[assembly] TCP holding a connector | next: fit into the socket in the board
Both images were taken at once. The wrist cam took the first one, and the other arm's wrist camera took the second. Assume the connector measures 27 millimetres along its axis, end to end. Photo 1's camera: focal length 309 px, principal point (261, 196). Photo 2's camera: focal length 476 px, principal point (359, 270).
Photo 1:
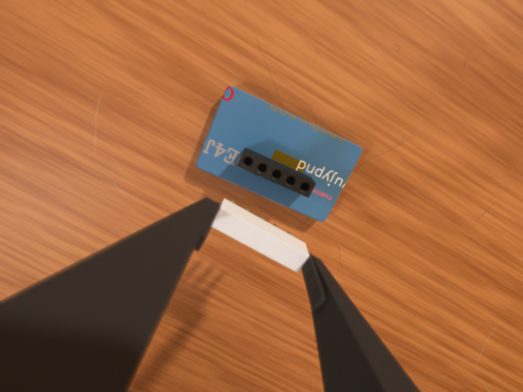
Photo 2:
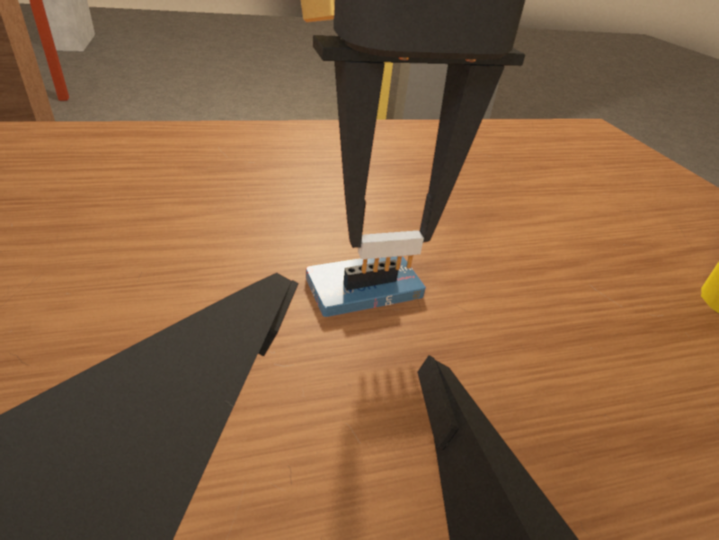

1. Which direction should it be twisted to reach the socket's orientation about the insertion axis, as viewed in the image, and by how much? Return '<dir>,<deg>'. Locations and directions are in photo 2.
counterclockwise,6
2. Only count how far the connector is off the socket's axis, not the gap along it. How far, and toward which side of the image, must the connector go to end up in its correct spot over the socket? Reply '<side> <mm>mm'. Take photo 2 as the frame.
left 10.1mm
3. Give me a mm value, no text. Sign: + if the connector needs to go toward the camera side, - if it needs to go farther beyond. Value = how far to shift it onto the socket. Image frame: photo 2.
-18.2
